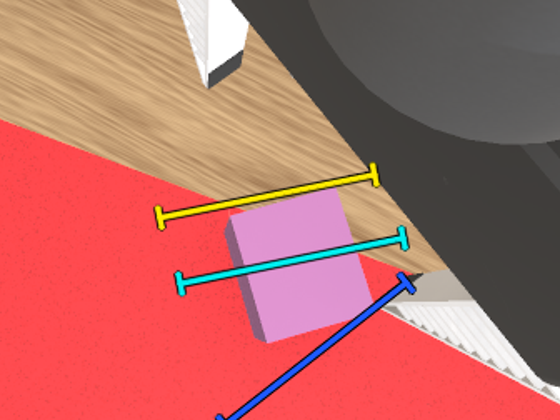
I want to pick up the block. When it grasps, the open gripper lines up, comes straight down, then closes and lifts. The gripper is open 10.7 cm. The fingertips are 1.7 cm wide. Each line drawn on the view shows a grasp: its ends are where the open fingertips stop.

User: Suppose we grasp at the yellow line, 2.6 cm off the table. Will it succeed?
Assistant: No.
